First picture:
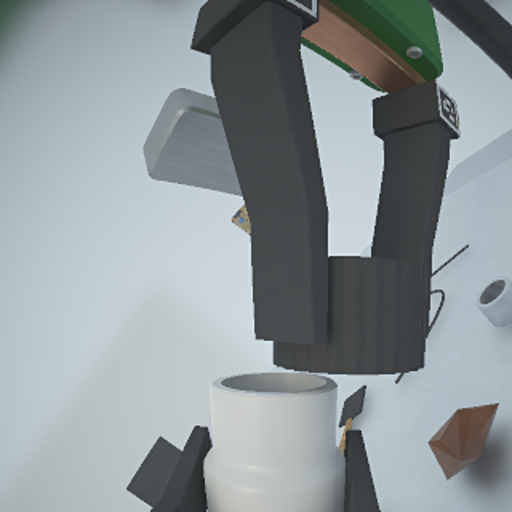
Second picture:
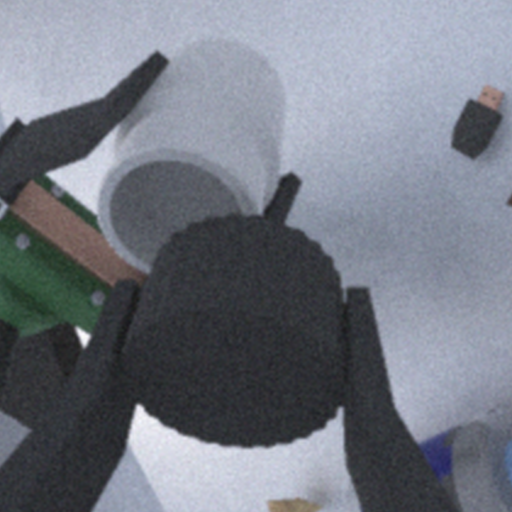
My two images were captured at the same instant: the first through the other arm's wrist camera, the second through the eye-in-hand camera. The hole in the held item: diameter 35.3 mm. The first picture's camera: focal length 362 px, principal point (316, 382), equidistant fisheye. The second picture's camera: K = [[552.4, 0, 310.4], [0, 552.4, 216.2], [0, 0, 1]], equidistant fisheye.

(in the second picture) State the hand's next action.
Shift the held item 16.8 mm left and 9.8 mm toward the camera. Then slide it straight on.
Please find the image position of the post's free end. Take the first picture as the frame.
(273, 381)
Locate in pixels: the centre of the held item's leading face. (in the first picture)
(348, 362)
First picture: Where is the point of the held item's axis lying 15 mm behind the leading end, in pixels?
(349, 304)
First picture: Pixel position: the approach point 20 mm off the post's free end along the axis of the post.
(273, 303)
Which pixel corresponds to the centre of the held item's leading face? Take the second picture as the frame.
(245, 293)
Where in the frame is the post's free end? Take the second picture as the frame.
(175, 221)
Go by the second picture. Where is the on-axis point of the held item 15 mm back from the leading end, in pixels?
(237, 348)
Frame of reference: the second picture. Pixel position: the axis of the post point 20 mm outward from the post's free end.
(152, 290)
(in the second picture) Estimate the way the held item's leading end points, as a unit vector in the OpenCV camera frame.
[0.01, -0.57, 0.82]
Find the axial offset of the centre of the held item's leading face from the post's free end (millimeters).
5.2
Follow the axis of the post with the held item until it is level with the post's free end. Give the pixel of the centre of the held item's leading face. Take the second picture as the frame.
(248, 276)
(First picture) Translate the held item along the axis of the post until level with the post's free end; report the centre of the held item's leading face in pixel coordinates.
(348, 382)
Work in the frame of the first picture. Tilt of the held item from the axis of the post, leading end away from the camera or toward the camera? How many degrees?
0°
